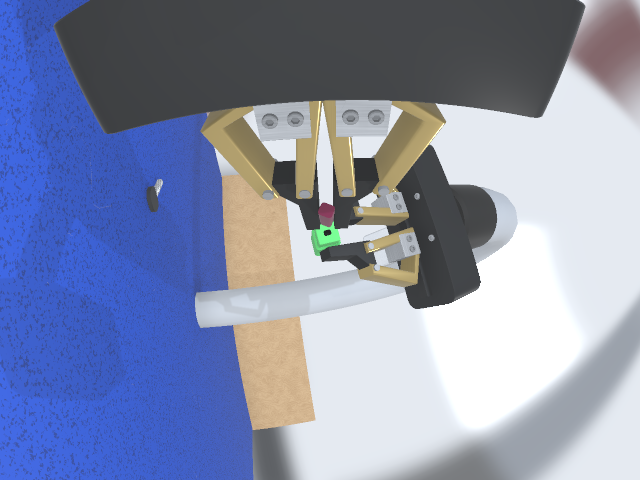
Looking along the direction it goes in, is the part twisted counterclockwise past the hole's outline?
No.
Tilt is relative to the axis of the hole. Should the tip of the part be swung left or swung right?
It should be swung left.
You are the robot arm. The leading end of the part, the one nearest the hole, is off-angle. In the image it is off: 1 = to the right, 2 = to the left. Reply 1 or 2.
1
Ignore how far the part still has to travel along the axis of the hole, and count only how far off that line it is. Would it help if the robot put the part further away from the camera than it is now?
Yes
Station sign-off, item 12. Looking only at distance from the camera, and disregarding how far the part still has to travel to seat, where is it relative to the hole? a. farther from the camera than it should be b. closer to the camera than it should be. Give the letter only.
b
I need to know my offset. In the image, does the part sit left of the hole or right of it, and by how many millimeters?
Left of it, 1.7 mm
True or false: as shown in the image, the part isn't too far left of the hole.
False
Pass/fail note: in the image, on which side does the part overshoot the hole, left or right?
Left
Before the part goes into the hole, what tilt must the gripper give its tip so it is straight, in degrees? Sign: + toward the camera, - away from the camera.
+7.2°
